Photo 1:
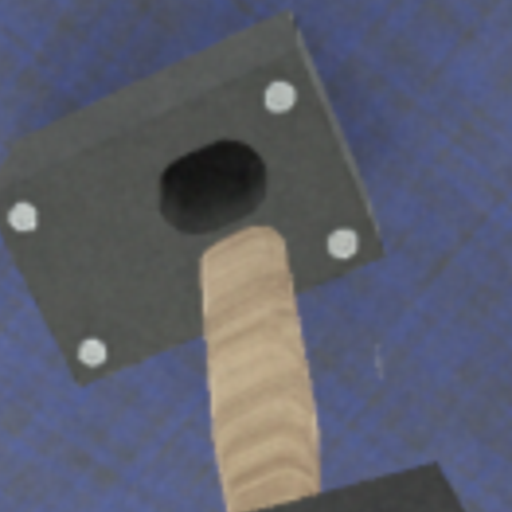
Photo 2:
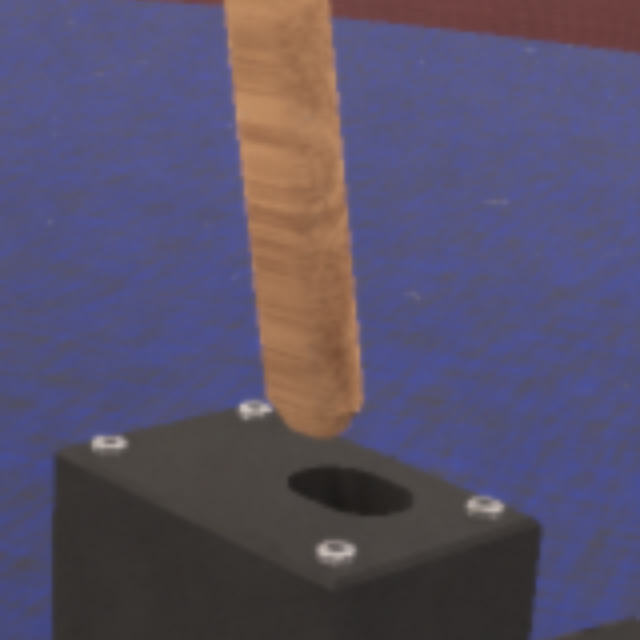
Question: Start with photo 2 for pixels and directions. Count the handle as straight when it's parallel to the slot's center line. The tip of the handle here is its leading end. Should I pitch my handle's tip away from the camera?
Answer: No.
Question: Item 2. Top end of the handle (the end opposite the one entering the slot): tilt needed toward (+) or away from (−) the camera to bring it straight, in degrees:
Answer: -6.4°
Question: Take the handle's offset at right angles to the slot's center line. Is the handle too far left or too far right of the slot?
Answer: left
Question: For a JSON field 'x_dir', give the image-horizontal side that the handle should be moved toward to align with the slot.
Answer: right
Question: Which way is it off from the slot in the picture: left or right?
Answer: Left
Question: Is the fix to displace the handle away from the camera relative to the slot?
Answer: Yes
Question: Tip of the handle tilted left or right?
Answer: Right
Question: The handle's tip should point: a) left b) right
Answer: a
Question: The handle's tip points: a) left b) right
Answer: b
